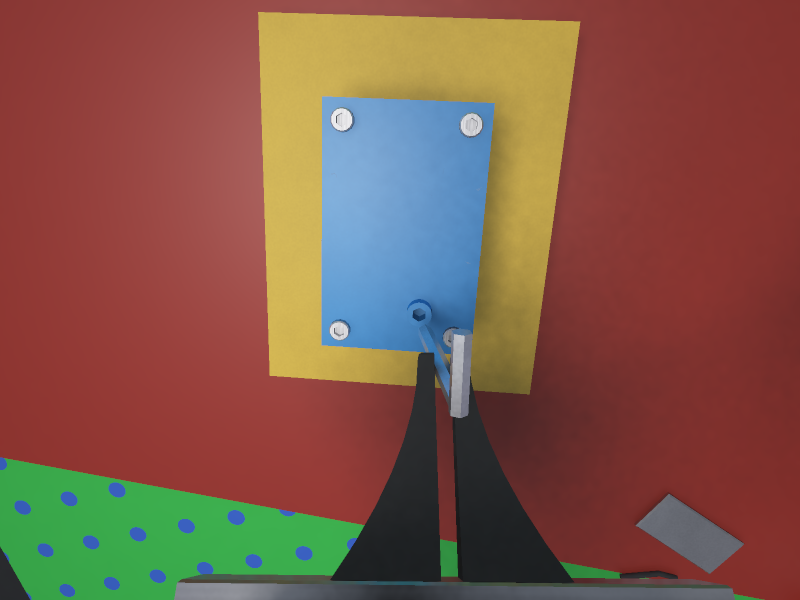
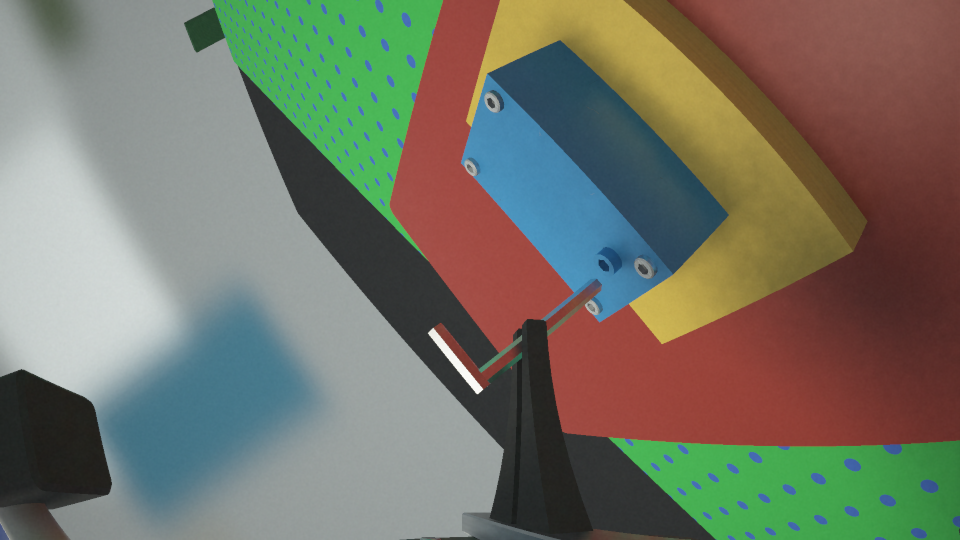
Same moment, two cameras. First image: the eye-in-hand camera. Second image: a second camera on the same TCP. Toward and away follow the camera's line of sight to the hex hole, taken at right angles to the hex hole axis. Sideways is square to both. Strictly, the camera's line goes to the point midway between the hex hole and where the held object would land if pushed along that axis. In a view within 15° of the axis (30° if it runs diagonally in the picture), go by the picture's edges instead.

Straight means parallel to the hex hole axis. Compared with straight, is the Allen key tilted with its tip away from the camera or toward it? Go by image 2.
It's tilted with its tip away from the camera.
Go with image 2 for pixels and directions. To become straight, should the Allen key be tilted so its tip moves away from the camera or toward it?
It should be tilted so its tip moves toward the camera.
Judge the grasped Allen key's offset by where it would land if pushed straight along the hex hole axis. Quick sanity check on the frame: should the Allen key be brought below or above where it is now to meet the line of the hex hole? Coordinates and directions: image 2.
Above
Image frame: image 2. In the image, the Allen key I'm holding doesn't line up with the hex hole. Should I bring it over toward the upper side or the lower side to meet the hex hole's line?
upper
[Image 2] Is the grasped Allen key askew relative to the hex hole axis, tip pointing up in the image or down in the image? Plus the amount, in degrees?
down, 1 degree
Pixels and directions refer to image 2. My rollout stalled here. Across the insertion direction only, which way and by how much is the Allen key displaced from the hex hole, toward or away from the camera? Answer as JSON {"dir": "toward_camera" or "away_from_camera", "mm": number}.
{"dir": "toward_camera", "mm": 1.7}
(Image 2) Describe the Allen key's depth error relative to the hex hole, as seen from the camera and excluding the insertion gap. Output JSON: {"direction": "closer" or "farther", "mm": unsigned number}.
{"direction": "closer", "mm": 1.7}
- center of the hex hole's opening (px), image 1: (419, 314)
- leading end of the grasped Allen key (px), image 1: (424, 330)
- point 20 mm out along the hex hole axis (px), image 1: (417, 340)
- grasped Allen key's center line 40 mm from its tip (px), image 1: (457, 401)
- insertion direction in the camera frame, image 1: [0.07, -0.28, 0.96]
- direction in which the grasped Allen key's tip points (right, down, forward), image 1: [-0.09, -0.27, 0.96]
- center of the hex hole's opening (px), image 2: (603, 265)
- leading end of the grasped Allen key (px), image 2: (596, 284)
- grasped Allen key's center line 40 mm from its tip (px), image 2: (481, 378)
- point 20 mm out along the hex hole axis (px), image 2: (550, 311)
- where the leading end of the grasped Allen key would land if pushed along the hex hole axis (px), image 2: (612, 270)
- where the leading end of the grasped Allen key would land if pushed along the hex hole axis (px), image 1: (424, 323)
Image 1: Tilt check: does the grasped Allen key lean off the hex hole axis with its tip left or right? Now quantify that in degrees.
left, 10 degrees
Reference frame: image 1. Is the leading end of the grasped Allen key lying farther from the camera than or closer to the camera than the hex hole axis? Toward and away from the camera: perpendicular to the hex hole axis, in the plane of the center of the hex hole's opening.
farther
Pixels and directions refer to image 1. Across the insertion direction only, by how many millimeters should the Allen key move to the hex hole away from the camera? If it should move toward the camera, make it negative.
-2.4 mm
